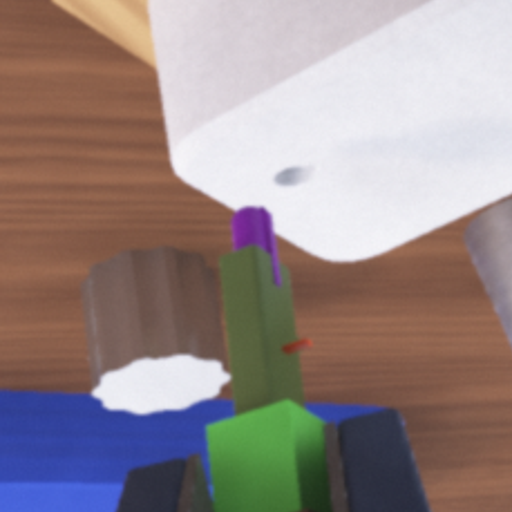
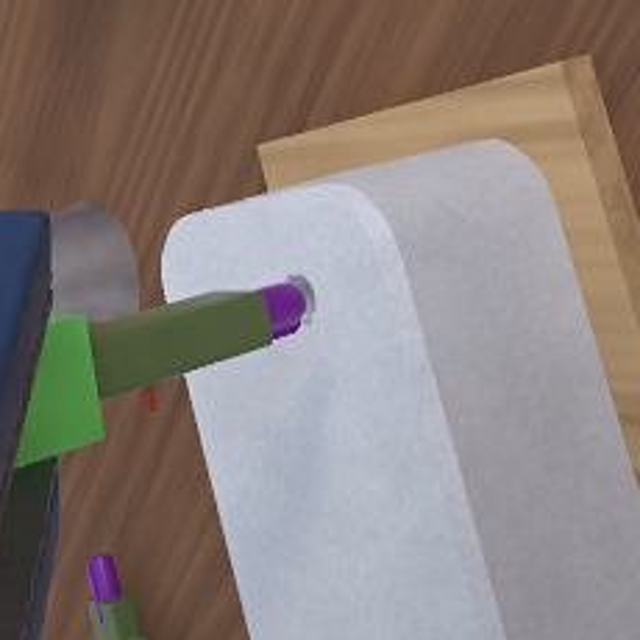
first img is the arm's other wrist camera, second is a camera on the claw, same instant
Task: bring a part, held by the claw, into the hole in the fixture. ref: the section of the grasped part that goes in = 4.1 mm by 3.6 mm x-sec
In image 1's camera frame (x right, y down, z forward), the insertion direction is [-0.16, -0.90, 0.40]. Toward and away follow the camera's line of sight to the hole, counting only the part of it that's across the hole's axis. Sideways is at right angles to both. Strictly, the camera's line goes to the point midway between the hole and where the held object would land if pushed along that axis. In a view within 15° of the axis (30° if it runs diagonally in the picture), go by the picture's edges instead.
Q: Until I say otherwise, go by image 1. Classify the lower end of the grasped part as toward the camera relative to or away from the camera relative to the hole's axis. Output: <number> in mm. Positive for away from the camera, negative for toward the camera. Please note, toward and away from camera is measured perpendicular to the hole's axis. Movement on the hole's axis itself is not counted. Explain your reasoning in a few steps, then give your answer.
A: Image 1: tip at (248, 212), hole at (293, 177)
Image 2: tip at (294, 301), hole at (300, 296)
Let g be the gap along the axis, d the offset away from image 1's camera, and s the offset to the right in image 1
s ≈ -5.1 mm
In image 1 it looks 2.5 mm out along the axis: 0.86 g + 0.51 d + 0.01 s = 2.5
In image 2 it looks 0.2 mm across the axis (down is positive): -0.6 d + 0.8 s = 0.2
Solving: g = 7.2 mm, d = -7.1 mm
Final answer: -7.1
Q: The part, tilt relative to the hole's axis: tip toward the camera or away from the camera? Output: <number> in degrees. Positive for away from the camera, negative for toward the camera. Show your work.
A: If it were straight, the part would be seen about 60° from end-on
It's seen about 59° from end-on
Its back end leans 60 - 59 = 1° toward the camera, so its tip points away from the camera
Final answer: 1
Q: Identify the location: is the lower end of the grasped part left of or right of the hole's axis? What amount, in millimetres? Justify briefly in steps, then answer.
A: Tip at (248, 212), hole at (293, 177)
Gap along the axis ≈ 7.2 mm
Pushed straight in, it lands at (237, 150)
Its miss has a component of 50.0 px left
Scale that way ≈ 9.85 px/mm
Offset = 50.0 / 9.85 = 5.1 mm
Final answer: Left, 5.1 mm
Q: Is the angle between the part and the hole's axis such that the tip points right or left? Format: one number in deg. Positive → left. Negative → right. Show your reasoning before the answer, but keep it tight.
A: Tip at (248, 212)
20 mm back along its center line: (269, 401)
If it were straight, that would be at (281, 400)
The difference has a component of 11.4 px left
At about 10.95 px/mm, that's 11.4 / 10.95 = 1.0 mm
Its back end leans asin(1.0 / 20) = 3° that way, so its tip points right
Final answer: -3
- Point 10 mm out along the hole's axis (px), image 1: (309, 261)
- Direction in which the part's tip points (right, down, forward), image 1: [-0.11, -0.90, 0.42]
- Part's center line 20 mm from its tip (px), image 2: (90, 363)
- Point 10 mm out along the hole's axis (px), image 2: (211, 327)
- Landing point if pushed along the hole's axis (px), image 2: (359, 278)
